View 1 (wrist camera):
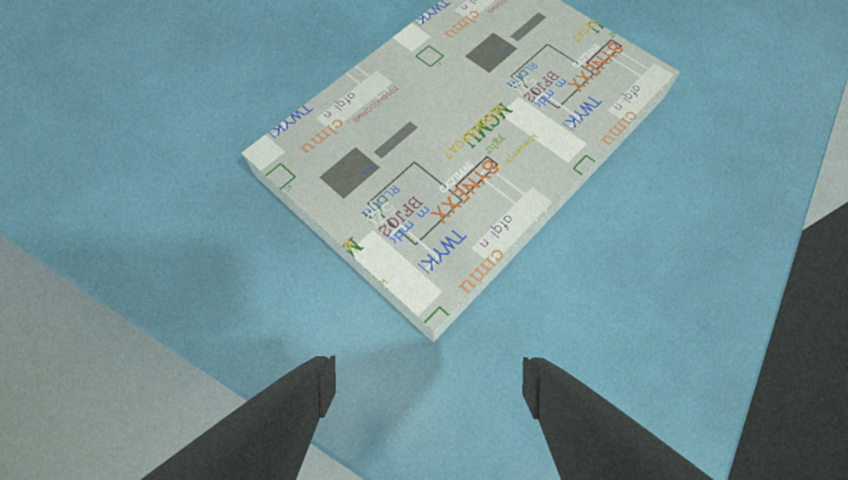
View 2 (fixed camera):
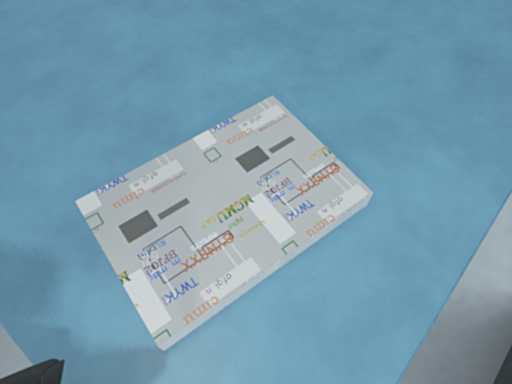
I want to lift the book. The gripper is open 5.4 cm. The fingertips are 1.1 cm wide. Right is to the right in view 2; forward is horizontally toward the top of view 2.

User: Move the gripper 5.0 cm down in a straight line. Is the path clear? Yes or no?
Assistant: Yes
